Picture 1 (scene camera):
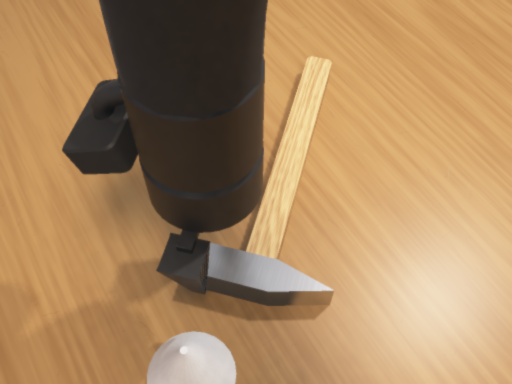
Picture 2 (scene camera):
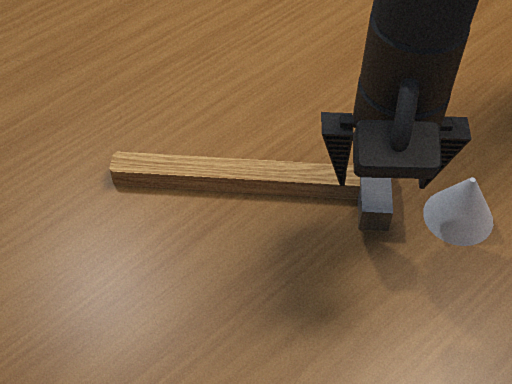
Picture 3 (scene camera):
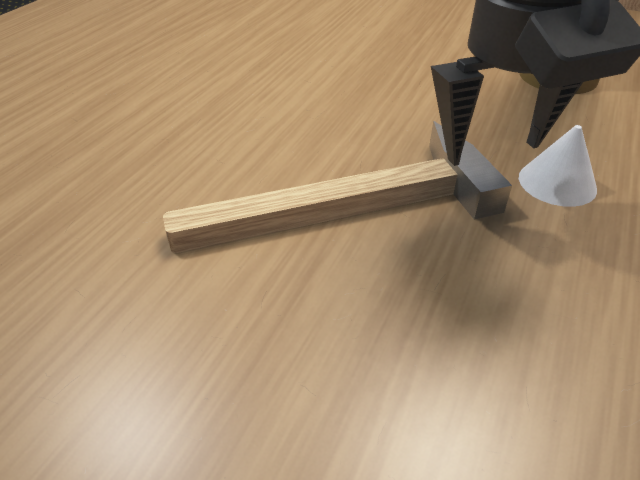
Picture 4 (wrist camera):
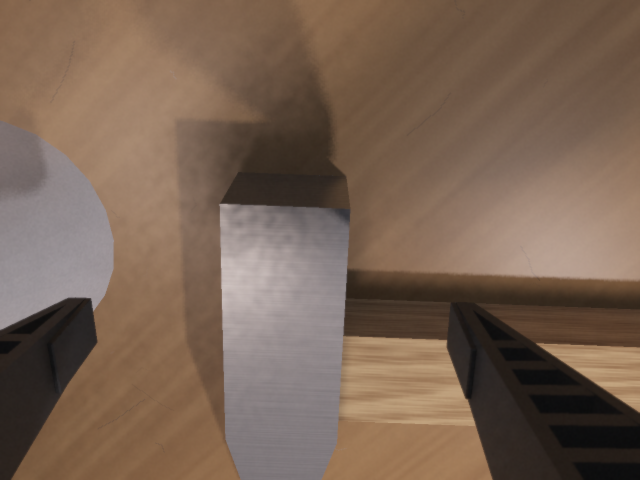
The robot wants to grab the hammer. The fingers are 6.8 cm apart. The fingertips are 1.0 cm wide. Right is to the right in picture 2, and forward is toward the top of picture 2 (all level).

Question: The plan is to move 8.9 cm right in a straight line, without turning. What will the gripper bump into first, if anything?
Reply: The cone
